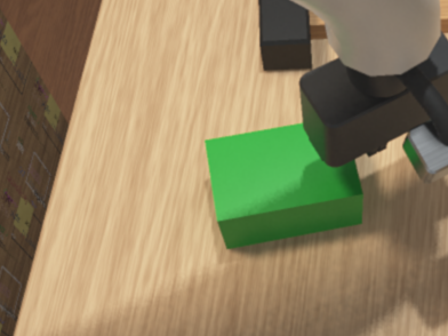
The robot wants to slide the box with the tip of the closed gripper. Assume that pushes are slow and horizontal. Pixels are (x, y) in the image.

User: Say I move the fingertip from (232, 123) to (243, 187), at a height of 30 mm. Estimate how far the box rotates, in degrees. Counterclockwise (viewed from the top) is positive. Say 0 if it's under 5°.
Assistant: 30
